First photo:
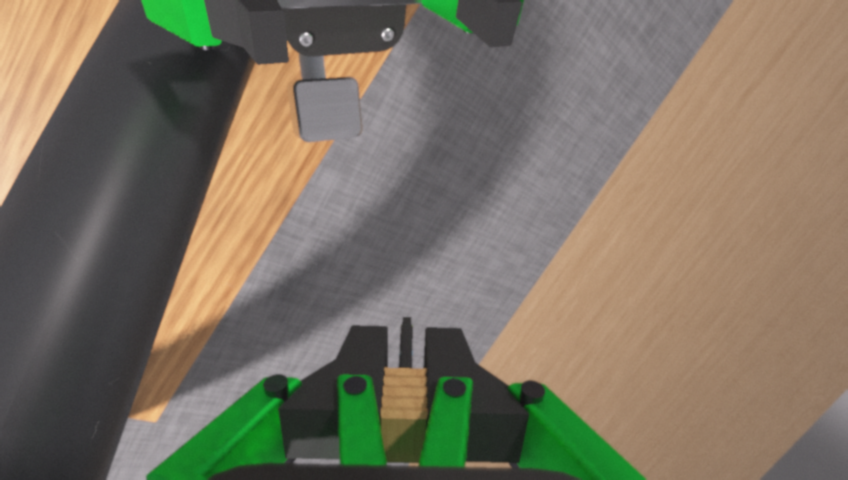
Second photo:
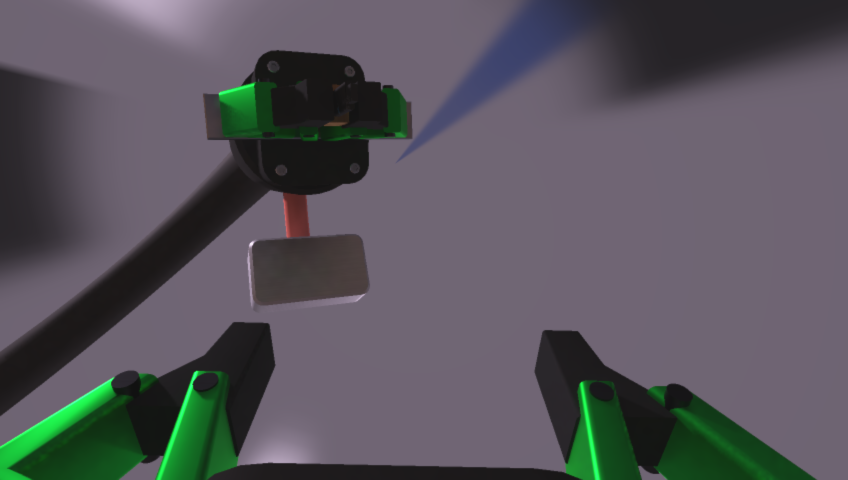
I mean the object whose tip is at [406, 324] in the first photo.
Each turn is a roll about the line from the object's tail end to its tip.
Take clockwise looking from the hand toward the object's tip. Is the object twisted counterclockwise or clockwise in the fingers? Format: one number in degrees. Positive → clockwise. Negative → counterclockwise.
0
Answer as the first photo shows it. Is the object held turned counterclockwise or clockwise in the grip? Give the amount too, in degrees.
0°
